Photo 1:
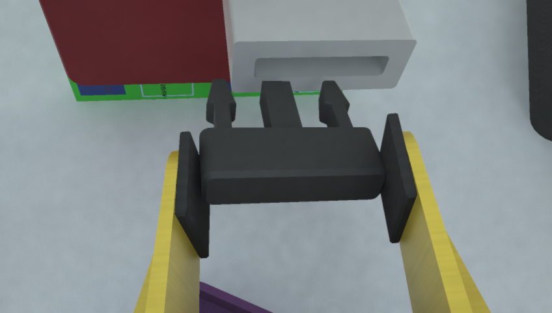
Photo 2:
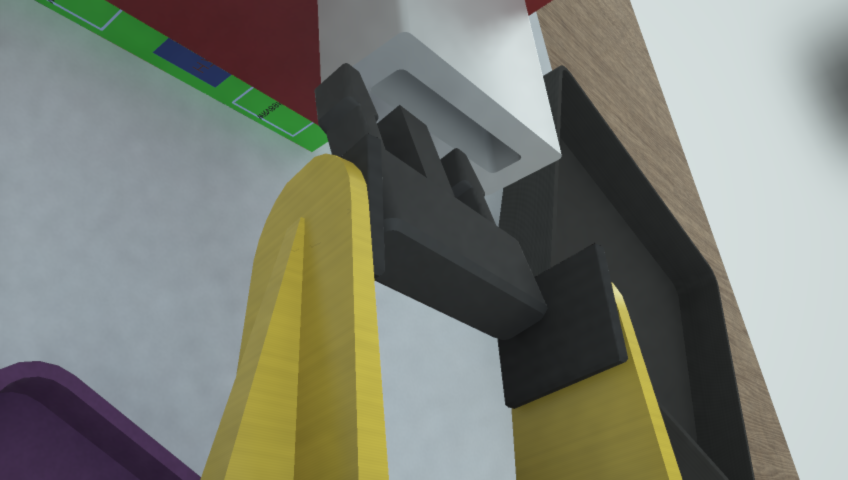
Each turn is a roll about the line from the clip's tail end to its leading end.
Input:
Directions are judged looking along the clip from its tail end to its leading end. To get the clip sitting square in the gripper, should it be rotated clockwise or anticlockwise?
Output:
Anticlockwise
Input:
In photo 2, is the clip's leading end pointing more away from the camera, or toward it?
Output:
Away
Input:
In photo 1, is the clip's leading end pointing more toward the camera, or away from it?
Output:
Away
